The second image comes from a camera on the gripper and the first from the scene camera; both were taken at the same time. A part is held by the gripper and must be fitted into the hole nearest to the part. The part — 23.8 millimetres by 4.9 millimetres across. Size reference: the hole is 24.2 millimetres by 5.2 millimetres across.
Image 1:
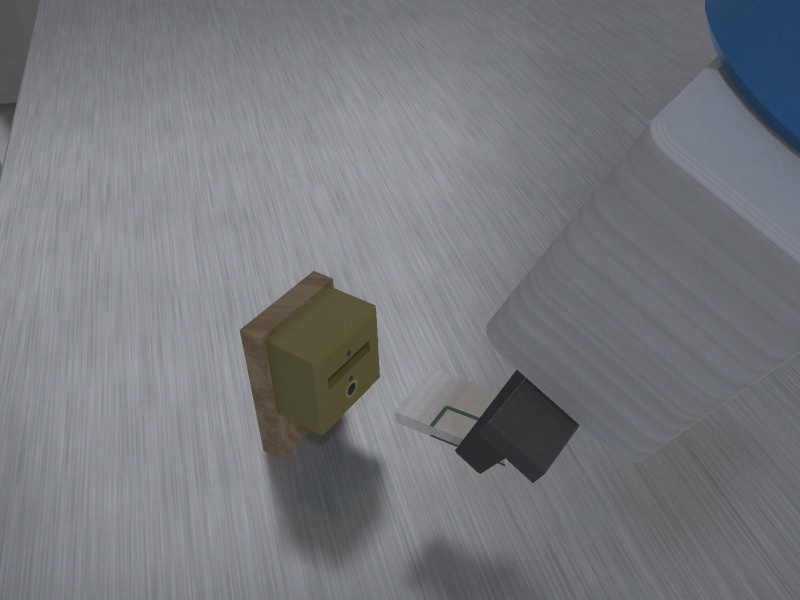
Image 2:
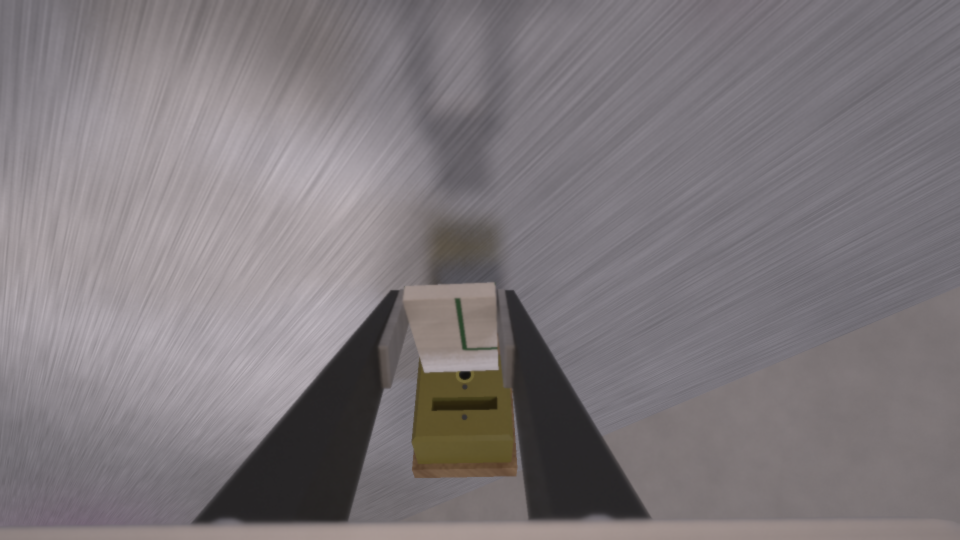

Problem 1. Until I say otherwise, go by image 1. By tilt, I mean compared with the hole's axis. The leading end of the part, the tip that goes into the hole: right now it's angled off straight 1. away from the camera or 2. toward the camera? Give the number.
1
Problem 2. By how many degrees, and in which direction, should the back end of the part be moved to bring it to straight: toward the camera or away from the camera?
2°, away from the camera
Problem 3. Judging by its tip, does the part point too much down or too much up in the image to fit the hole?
down
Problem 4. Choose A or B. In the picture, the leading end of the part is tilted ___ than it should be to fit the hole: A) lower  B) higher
A
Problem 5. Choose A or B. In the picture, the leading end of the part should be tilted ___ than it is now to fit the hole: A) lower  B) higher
B
